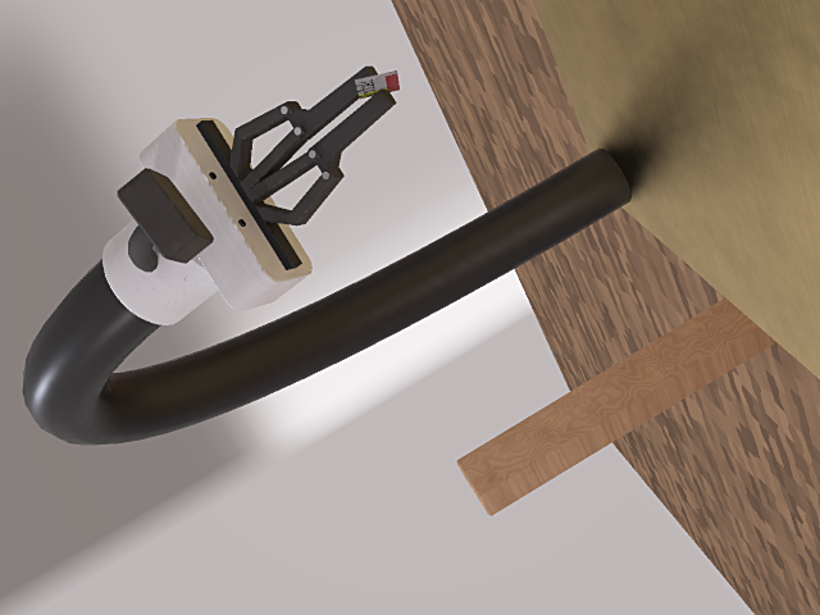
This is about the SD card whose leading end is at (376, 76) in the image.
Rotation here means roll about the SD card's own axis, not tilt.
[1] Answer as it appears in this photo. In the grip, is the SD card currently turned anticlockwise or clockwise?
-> clockwise
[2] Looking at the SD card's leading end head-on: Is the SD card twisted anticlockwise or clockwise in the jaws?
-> clockwise
